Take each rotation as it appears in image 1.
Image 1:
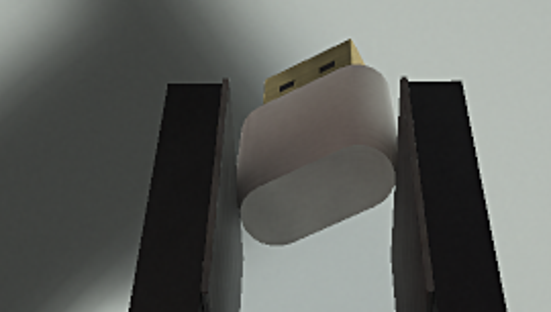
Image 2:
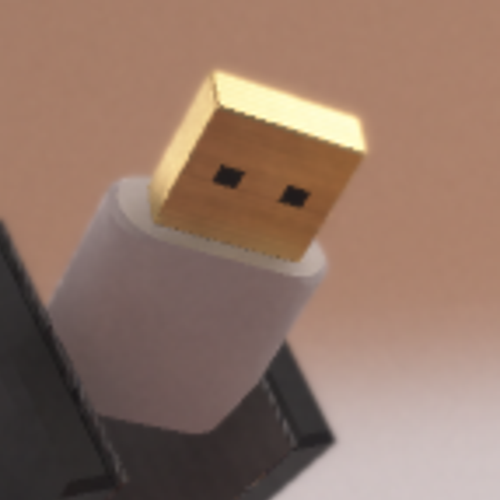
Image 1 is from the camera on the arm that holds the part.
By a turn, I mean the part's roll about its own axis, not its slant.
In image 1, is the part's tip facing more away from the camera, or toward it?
Away
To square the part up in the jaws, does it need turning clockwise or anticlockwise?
Clockwise
